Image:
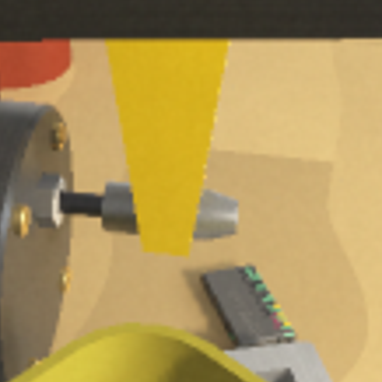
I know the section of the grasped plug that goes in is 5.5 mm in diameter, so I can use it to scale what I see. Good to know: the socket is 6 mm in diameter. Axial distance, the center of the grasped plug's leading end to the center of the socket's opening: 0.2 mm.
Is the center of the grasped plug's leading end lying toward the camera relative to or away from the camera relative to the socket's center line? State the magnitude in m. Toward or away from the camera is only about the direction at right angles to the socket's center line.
Can't tell exactly from this view: somewhere between 0.0090 m toward and 0.0080 m away. A closer look or another angle would help.
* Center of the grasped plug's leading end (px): (60, 202)
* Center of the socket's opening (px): (59, 201)
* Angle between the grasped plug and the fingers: 88.4°
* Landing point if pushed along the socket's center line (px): (59, 202)
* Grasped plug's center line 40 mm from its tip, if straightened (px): (232, 220)
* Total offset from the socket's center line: 0.0001 m
